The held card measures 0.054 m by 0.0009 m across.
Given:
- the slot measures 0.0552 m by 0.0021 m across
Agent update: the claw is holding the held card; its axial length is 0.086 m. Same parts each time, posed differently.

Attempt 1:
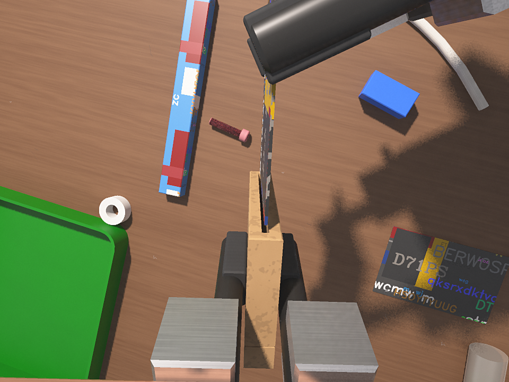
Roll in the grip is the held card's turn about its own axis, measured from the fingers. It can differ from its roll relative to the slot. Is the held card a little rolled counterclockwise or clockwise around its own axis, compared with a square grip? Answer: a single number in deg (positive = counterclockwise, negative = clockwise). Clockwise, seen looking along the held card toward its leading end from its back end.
0
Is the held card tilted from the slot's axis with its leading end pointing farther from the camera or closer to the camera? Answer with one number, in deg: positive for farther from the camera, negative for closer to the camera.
0
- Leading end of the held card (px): [262, 191]

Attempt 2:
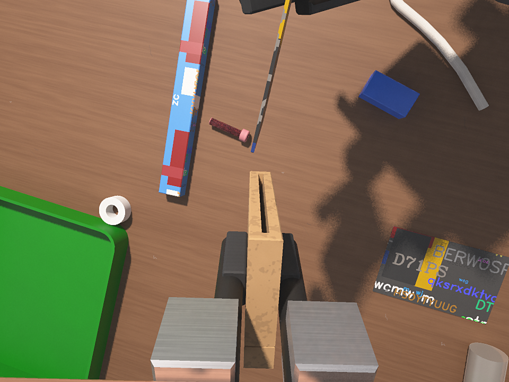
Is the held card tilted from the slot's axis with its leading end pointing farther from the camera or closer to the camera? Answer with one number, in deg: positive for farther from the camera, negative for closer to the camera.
+1
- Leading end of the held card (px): [258, 133]

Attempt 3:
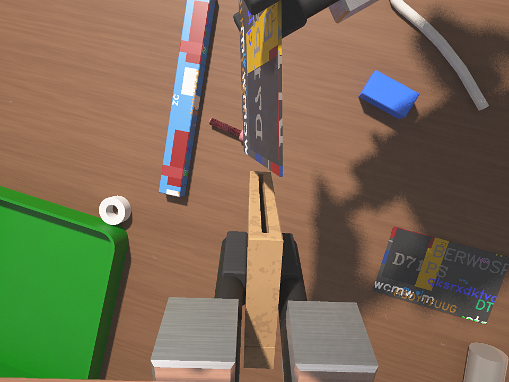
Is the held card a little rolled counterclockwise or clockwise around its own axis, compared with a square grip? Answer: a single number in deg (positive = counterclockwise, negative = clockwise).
+11
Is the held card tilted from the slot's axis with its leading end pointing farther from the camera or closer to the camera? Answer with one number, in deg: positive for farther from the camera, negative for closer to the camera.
-6
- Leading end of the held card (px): [258, 161]

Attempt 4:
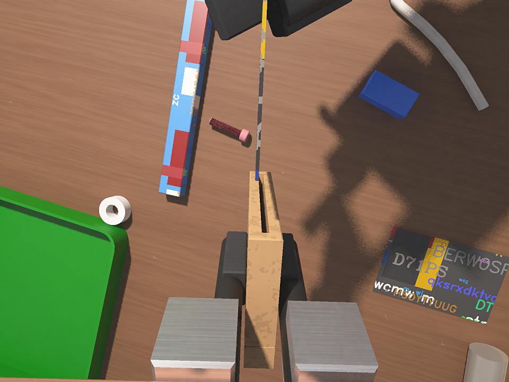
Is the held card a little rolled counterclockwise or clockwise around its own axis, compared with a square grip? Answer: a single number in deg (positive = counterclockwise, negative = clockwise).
-27
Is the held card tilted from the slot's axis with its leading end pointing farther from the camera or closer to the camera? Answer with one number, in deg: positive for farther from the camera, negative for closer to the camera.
-5
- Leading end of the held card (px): [257, 161]

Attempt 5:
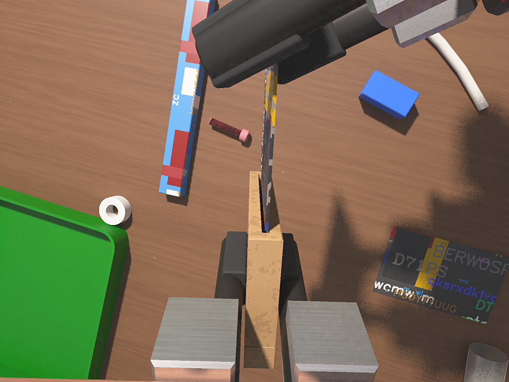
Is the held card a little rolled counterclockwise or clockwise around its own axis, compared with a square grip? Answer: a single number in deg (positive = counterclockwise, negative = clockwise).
+25
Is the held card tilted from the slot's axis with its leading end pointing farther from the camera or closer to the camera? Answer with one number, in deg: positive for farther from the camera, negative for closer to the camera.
0
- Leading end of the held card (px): [263, 196]

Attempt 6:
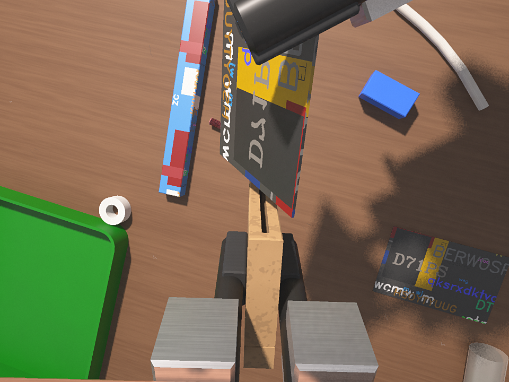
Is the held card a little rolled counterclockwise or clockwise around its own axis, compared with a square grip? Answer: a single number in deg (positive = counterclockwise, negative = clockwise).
+27
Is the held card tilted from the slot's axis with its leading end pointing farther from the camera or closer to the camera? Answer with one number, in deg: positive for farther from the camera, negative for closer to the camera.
+6
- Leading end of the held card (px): [250, 180]
